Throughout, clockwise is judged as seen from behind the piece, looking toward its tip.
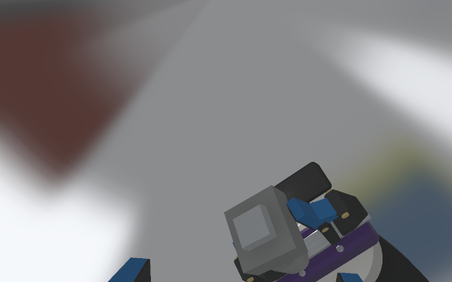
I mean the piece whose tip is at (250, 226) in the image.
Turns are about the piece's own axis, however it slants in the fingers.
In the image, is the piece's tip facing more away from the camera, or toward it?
Toward

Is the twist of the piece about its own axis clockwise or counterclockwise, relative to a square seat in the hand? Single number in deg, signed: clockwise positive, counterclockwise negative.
-9

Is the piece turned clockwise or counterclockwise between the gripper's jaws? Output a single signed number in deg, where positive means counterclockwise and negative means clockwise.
9
